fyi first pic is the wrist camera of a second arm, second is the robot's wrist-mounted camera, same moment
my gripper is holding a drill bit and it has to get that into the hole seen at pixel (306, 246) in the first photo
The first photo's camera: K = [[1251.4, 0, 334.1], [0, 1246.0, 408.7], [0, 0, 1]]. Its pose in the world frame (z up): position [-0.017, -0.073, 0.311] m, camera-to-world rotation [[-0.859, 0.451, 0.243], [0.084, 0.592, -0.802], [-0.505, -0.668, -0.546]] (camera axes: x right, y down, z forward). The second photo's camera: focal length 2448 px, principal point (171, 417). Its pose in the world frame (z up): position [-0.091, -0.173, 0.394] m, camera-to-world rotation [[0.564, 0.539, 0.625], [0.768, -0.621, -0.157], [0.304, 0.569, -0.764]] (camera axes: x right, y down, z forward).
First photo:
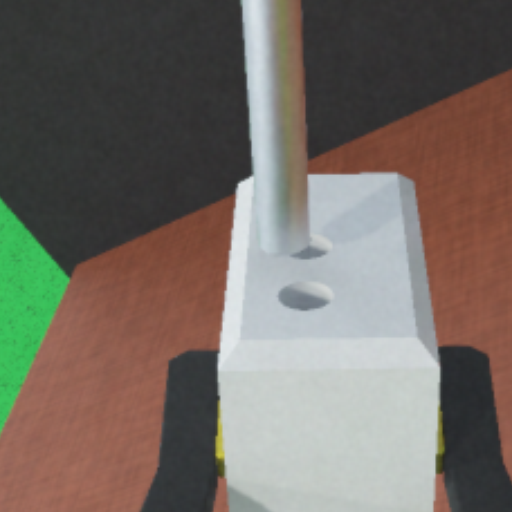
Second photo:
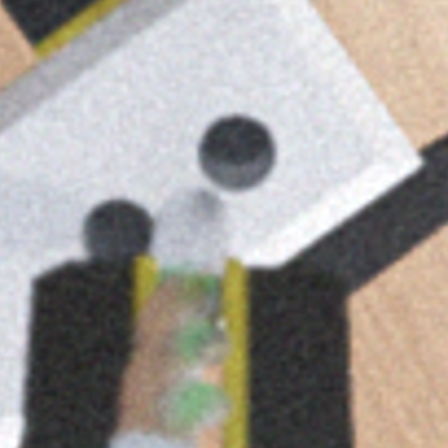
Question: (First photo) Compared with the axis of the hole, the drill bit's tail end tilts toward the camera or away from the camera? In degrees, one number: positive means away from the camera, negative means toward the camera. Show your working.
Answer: Leading end at (284, 246)
20 mm back along its center line: (274, 64)
If it were straight, that would be at (277, 65)
The difference has a component of 1.9 px away from the camera
At about 3.81 px/mm, that's 1.9 / 3.81 = 0.5 mm
Its tail end leans asin(0.5 / 20) = 1° that way, so its leading end points toward the camera
Answer: 1
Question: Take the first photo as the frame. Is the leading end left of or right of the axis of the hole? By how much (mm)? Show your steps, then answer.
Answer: Leading end at (284, 246), hole at (306, 246)
Gap along the axis ≈ 3.0 mm
Pushed straight in, it lands at (285, 270)
Its miss has a component of 21.5 px left
Scale that way ≈ 9.11 px/mm
Offset = 21.5 / 9.11 = 2.4 mm
Answer: 2.4 mm left
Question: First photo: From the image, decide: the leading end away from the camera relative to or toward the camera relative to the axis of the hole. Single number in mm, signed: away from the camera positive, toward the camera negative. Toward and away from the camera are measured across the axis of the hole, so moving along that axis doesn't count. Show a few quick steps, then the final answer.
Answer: Leading end at (284, 246), hole at (306, 246)
Gap along the axis ≈ 3.0 mm
Pushed straight in, it lands at (285, 270)
Its miss has a component of 23.8 px toward the camera
Scale that way ≈ 4.51 px/mm
Offset = 23.8 / 4.51 = 5.3 mm
Answer: -5.3
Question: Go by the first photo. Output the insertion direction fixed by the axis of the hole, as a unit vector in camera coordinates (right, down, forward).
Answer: [0.01, 0.80, 0.59]
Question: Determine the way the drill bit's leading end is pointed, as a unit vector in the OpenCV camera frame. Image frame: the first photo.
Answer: [0.02, 0.82, 0.58]
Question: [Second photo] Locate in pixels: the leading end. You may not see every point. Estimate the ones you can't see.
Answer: (195, 225)
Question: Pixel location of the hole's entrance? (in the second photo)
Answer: (118, 237)
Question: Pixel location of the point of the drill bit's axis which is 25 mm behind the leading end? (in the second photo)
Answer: (187, 294)
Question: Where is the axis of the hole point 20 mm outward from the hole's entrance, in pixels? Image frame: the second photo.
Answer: (107, 283)
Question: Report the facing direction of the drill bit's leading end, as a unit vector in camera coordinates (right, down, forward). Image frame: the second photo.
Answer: [0.03, -0.25, 0.97]
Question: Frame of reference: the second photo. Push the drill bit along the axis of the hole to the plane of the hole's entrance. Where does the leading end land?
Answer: (195, 219)
